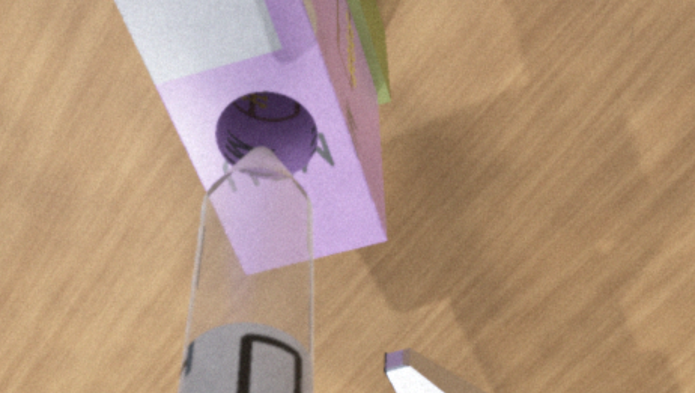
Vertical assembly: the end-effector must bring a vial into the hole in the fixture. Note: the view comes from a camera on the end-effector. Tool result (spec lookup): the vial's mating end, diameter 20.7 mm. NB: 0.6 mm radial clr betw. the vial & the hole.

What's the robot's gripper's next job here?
Move the vial 0.8 mm right and 6.8 mm away from the camera. Then push it straight in.
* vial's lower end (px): (261, 157)
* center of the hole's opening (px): (266, 136)
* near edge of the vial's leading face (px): (262, 146)
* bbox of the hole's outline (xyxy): [215, 91, 318, 179]
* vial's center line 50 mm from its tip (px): (250, 329)
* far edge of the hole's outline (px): (263, 179)
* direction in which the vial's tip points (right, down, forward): [-0.04, -0.69, 0.72]
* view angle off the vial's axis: 34°
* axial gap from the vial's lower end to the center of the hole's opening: 18.2 mm
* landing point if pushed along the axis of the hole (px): (265, 108)
